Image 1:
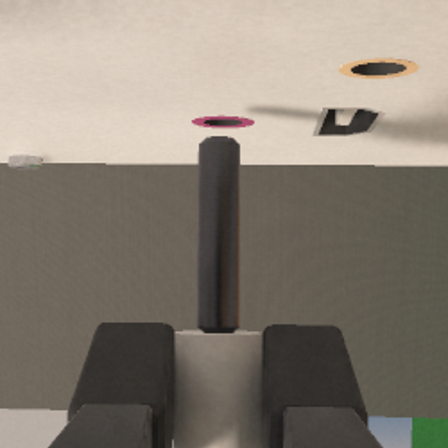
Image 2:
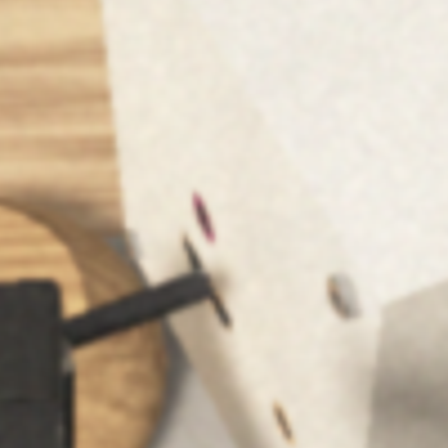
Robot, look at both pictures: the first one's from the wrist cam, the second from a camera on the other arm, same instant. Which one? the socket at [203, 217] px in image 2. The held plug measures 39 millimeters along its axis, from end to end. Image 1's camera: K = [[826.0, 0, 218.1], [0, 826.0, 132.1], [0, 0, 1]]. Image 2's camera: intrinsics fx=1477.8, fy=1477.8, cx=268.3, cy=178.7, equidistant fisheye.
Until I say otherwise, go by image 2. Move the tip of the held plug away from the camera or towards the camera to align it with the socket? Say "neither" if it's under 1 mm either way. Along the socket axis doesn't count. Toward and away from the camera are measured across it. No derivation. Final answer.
Away
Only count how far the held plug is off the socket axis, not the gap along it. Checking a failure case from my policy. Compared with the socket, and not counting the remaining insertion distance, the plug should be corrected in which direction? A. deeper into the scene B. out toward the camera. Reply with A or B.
A
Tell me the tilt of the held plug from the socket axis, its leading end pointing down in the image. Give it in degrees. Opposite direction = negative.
-1
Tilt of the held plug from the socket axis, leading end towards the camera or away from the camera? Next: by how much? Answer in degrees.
0°
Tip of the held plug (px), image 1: (219, 138)
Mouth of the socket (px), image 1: (223, 122)
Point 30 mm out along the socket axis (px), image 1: (219, 415)
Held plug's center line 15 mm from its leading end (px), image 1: (218, 299)
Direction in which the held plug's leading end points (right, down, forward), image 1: [0.01, -0.98, 0.18]
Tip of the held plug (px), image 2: (207, 282)
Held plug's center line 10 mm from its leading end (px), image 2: (127, 312)
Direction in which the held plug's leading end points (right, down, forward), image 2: [0.90, -0.33, 0.27]
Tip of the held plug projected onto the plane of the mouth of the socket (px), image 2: (234, 272)
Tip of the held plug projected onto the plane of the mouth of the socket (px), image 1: (220, 104)
